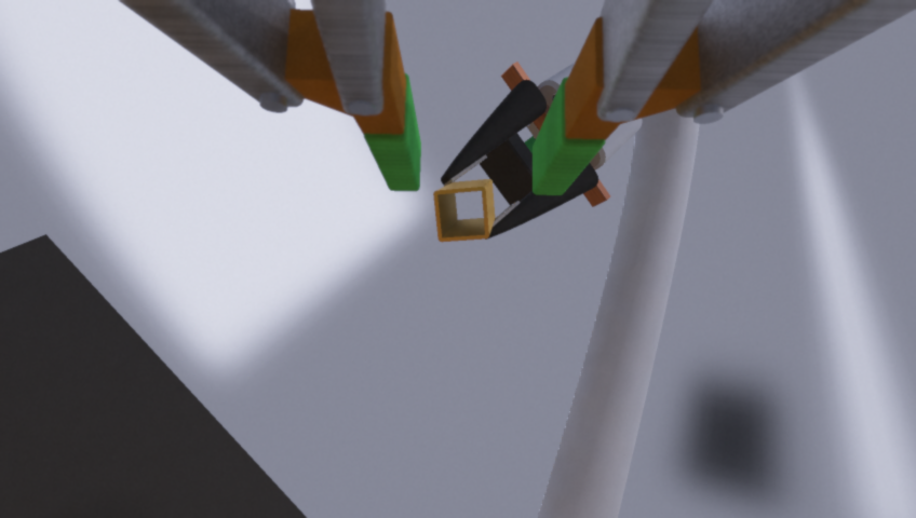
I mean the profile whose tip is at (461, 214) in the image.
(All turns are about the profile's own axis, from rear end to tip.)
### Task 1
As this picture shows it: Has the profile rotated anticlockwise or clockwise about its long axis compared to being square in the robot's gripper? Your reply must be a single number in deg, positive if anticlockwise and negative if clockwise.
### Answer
-32
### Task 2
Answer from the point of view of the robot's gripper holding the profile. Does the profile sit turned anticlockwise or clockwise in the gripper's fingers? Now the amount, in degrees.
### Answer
32 degrees anticlockwise
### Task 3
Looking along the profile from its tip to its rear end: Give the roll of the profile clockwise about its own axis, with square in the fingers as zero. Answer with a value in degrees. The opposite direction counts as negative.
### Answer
+32
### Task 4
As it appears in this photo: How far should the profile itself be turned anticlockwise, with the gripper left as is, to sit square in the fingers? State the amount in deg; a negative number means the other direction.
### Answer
+32
